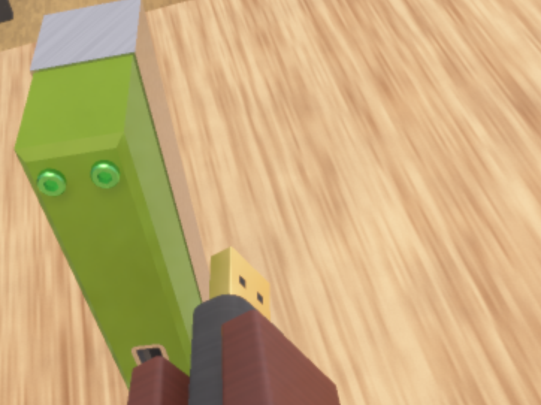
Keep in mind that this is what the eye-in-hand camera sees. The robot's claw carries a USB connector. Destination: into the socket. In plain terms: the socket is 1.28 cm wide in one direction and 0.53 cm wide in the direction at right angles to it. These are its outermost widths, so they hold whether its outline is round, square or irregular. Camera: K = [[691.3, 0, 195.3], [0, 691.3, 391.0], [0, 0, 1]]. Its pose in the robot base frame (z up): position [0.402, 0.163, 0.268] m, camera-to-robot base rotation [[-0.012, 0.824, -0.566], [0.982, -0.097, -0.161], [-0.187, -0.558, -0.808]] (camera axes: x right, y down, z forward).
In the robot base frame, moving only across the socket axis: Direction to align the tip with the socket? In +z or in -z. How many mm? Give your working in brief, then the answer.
Move right ≈ -16.4 mm, along [0.00, 0.98, -0.20]
Move away from the camera ≈ 33.9 mm, along [0.00, -0.20, -0.98]
z: -16.4 × -0.2 + 33.9 × -0.98 = -29.9 mm
So: -z, 29.9 mm
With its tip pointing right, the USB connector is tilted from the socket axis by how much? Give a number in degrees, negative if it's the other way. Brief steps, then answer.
Tip at (240, 269)
10 mm back along its center line: (240, 315)
If it were straight, that would be at (242, 313)
The difference has a component of 1.5 px left
At about 5.98 px/mm, that's 1.5 / 5.98 = 0.3 mm
Its rear end leans asin(0.3 / 10) = 2° that way, so its tip points right
So: +2
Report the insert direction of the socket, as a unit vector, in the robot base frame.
[-1.00, 0.00, 0.00]
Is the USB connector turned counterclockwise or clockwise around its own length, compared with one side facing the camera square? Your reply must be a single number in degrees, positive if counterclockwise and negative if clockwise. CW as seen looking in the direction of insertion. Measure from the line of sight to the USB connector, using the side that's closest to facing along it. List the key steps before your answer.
Across its tip, its midline runs from (230, 274) to (251, 264)
Square to the camera, that would run from (227, 269) to (253, 269)
So it's rolled about 35° counterclockwise
So: +35
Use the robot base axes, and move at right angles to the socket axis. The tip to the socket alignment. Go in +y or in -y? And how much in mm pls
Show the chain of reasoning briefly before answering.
Move right ≈ -16.4 mm, along [0.00, 0.98, -0.20]
Move away from the camera ≈ 33.9 mm, along [0.00, -0.20, -0.98]
y: -16.4 × 0.98 + 33.9 × -0.2 = -22.9 mm
So: -y, 22.9 mm
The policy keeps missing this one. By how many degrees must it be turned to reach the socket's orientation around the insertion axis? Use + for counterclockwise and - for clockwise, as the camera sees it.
-27°
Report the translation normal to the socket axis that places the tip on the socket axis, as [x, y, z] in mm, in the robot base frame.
[0.0, -22.9, -29.8]
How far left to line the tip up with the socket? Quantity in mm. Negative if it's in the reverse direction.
+16.4
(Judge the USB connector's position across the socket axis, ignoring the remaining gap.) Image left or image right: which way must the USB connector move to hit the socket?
Image left
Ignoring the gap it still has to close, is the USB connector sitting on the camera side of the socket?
Yes
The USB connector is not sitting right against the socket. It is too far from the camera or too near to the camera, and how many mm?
Too near to the camera, by 33.9 mm.
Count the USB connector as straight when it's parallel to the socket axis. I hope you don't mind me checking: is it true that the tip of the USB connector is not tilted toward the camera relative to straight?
No
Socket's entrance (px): (154, 365)
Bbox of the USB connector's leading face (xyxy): [209, 244, 270, 292]
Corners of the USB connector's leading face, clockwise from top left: (209, 255), (231, 244), (270, 282), (249, 292)
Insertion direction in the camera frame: [0.01, -0.82, 0.57]
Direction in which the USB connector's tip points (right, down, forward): [0.04, -0.85, 0.52]
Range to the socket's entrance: 15.1 cm
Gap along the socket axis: 3.8 mm
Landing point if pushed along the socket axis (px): (240, 254)
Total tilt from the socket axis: 4°
